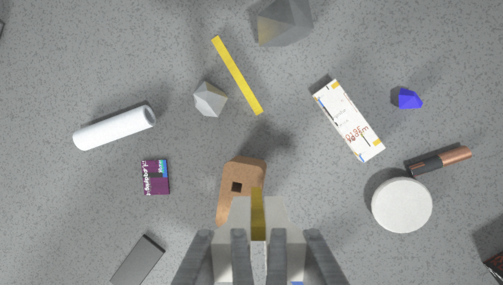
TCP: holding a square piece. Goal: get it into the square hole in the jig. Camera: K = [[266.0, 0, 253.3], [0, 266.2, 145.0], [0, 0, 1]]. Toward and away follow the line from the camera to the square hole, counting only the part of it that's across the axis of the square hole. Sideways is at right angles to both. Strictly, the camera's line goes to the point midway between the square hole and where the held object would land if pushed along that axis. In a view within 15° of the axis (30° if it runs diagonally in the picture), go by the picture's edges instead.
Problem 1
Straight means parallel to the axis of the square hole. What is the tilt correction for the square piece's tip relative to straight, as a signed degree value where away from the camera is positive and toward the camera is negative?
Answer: -4°
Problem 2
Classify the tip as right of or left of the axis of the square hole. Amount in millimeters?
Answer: 14 mm right
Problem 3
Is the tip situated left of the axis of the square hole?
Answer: no
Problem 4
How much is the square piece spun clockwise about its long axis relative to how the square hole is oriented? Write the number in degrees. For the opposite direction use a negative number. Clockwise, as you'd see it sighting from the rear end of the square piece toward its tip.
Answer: -10
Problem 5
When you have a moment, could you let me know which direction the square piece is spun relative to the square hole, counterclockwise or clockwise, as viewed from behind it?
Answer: Counterclockwise
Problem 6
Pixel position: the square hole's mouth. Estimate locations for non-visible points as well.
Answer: [236, 187]
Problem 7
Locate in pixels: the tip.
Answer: [256, 191]
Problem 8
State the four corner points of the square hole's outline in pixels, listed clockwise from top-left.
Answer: [232, 181], [242, 183], [240, 192], [231, 190]
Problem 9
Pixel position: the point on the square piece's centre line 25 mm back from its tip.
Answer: [256, 202]
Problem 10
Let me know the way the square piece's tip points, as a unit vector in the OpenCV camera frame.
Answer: [-0.01, -0.10, 0.99]
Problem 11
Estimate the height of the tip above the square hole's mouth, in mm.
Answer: 4
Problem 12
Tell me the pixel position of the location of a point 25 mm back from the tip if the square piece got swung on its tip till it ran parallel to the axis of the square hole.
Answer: [251, 202]
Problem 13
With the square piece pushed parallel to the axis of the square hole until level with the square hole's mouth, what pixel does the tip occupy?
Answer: [256, 190]
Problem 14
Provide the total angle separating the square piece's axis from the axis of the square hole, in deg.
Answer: 7
